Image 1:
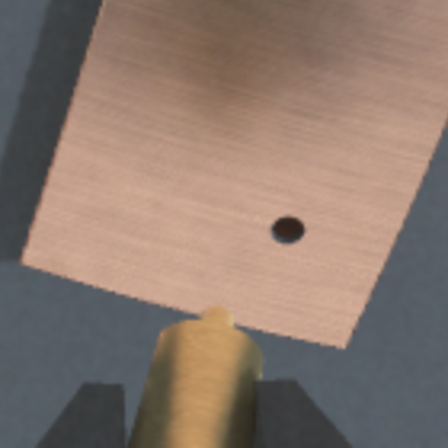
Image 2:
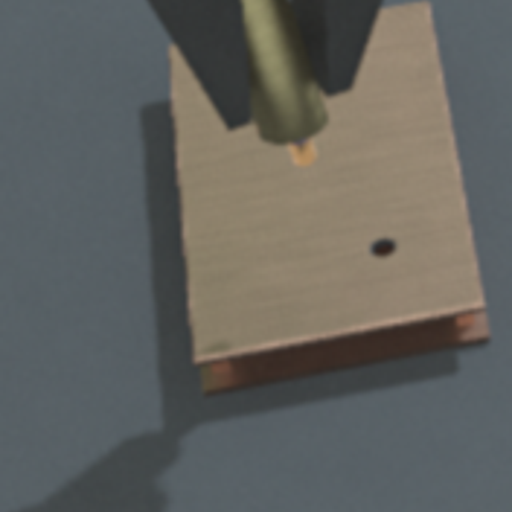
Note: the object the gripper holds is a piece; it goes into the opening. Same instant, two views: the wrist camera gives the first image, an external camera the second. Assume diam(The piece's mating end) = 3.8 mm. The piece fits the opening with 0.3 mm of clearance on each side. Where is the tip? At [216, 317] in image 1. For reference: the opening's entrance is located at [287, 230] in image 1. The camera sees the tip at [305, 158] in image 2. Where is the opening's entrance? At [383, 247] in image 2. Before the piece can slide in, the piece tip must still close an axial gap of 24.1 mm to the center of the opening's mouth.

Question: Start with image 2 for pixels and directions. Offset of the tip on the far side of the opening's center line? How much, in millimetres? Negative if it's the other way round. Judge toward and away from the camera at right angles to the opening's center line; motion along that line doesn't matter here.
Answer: 0
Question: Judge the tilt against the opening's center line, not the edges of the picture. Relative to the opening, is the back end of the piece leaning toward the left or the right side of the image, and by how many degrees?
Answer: Toward the left side, 5 degrees
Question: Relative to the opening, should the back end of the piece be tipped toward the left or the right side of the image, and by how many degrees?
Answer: Toward the right side, 5 degrees
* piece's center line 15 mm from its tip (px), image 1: [202, 392]
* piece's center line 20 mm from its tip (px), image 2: [273, 69]
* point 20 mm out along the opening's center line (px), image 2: [365, 163]
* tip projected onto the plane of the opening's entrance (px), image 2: [329, 259]
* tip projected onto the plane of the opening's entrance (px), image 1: [221, 217]
